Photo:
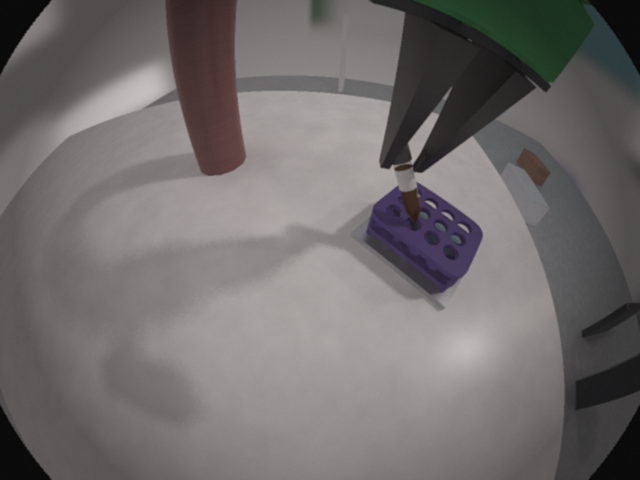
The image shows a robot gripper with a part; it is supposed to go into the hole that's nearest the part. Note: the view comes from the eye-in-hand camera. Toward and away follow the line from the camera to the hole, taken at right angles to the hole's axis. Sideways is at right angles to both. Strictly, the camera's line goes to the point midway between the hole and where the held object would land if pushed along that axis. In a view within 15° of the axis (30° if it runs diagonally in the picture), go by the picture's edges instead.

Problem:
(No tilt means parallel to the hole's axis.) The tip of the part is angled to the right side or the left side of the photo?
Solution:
It is angled to the right side.
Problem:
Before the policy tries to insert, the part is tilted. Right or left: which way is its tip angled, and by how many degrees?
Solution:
Right, 31.7 degrees
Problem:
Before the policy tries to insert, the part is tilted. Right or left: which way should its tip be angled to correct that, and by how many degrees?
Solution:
Left, 31.7 degrees
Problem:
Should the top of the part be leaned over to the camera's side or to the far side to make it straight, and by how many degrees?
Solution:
To the camera's side, 2.0 degrees.
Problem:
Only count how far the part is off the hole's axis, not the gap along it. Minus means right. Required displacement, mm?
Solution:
2 mm
